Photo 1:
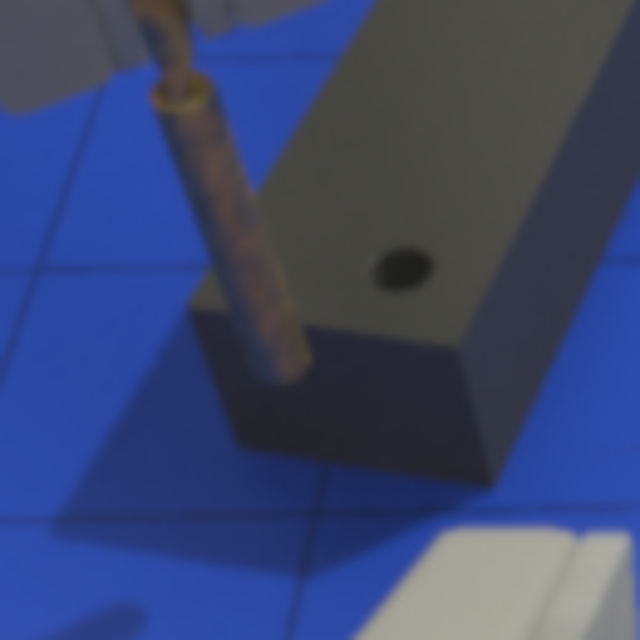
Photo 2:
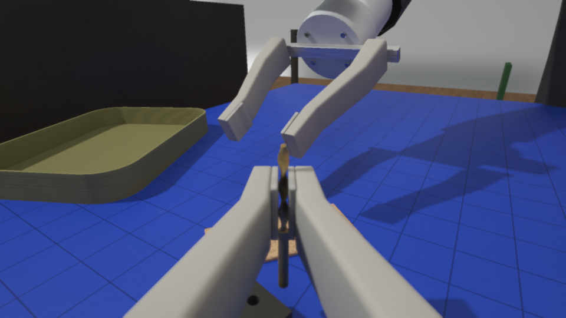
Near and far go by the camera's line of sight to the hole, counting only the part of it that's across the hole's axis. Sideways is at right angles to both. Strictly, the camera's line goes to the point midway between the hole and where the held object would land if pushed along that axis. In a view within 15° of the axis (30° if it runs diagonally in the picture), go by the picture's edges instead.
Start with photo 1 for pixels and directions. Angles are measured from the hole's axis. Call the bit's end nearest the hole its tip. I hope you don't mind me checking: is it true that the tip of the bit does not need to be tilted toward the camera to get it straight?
No
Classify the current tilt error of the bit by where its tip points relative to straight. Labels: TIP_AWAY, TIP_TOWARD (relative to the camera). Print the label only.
TIP_AWAY
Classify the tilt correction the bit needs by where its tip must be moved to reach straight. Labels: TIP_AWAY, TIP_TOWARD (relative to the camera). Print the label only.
TIP_TOWARD
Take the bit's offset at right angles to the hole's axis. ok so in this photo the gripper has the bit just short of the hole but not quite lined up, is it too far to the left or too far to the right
too far to the left
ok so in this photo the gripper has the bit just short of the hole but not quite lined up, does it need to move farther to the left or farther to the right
farther to the right
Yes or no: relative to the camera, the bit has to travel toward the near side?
No
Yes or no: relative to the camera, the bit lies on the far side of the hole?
No
